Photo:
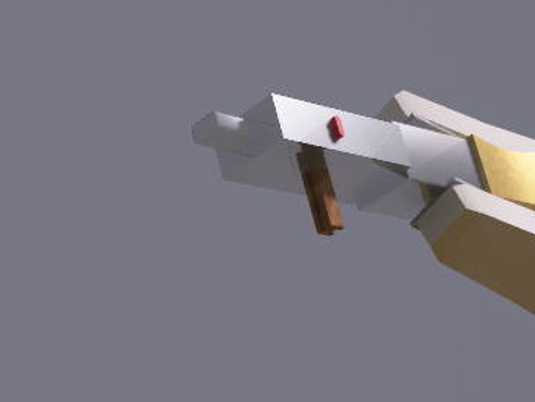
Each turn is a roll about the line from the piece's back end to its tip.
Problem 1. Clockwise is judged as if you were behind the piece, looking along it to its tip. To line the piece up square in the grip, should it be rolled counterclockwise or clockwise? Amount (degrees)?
clockwise, 21°
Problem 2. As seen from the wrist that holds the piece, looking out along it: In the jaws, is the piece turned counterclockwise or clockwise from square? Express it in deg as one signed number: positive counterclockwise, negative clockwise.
21
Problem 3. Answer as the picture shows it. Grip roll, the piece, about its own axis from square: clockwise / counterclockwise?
clockwise
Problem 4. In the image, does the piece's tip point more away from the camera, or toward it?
toward
